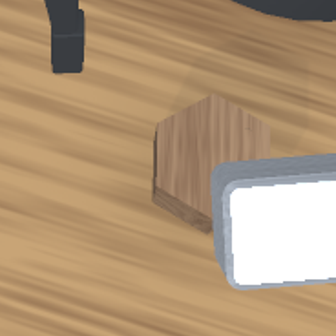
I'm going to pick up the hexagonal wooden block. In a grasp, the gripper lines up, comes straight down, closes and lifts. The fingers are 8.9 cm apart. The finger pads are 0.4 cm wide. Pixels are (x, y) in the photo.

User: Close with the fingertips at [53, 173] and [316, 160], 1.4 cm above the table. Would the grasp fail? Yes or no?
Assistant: No
